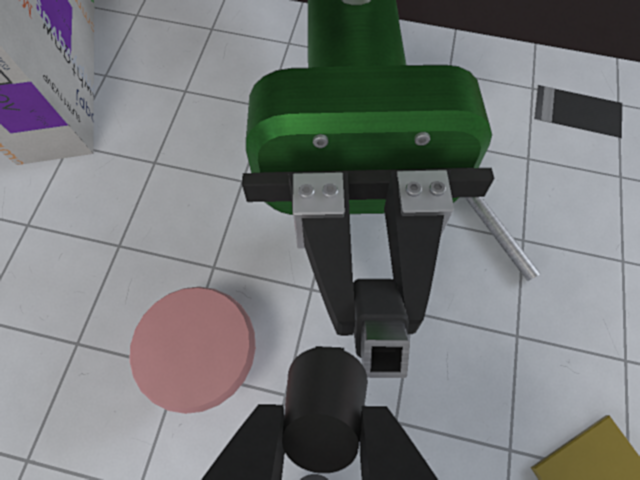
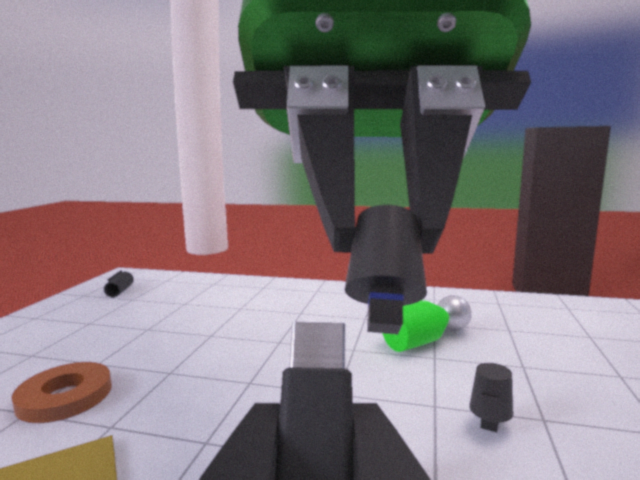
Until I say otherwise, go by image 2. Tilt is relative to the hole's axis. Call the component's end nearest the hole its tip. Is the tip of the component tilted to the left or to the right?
The tip is tilted to the left.

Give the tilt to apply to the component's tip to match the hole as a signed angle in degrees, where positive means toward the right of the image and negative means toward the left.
+4°

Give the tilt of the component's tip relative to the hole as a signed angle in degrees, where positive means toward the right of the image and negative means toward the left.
-4°

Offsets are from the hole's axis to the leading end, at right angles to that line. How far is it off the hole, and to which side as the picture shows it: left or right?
15 mm to the right

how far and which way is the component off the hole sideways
15 mm right

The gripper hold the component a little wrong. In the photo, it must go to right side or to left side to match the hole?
Left side
